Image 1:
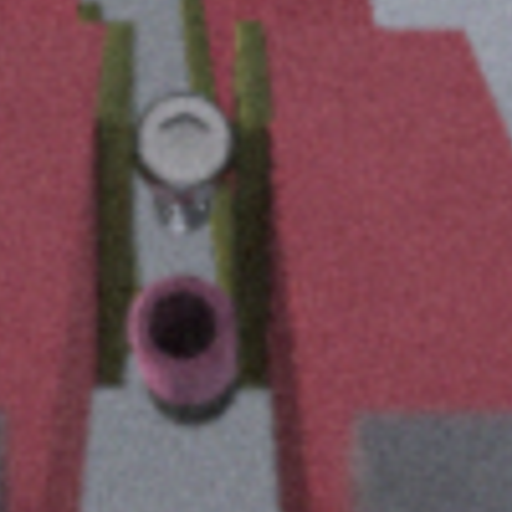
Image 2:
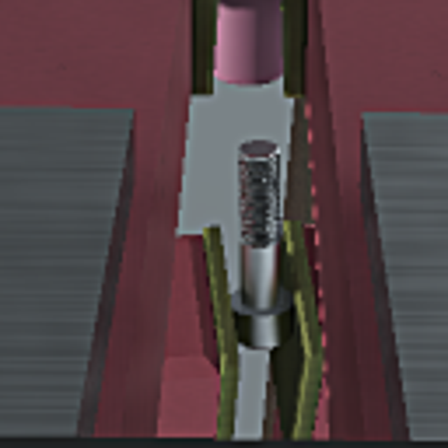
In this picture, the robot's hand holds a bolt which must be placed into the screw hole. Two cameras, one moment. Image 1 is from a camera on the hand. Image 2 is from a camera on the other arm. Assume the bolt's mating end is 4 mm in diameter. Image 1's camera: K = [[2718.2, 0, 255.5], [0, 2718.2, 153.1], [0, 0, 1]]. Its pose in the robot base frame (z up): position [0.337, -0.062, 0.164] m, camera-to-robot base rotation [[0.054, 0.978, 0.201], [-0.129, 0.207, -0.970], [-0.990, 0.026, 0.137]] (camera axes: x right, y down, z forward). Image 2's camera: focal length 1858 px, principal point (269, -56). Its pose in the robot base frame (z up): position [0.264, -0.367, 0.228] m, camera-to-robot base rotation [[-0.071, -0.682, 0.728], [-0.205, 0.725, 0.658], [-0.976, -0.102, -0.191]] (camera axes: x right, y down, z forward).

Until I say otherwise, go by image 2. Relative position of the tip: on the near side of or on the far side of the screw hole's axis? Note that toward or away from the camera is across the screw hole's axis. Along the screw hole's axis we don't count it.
near side
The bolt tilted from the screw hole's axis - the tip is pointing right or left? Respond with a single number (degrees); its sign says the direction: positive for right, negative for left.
-2
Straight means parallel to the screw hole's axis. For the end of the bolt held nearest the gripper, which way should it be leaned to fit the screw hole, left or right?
left
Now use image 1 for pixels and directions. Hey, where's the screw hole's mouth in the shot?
(182, 325)
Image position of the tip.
(183, 206)
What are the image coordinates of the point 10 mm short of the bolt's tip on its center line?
(183, 174)
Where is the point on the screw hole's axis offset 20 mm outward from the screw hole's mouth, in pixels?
(172, 267)
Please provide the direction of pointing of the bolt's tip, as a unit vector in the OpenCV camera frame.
[-0.03, 0.22, 0.97]
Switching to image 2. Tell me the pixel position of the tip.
(259, 148)
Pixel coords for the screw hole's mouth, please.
(247, 72)
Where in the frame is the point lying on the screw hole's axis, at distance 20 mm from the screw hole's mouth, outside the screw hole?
(243, 261)
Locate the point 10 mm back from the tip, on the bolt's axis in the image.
(260, 245)
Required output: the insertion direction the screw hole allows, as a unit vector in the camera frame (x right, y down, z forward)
[0.02, -0.95, -0.30]
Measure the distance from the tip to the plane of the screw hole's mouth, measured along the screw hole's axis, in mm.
5 mm
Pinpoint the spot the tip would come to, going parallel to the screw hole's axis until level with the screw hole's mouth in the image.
(260, 102)
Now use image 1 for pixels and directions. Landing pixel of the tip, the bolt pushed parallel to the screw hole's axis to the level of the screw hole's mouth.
(185, 220)
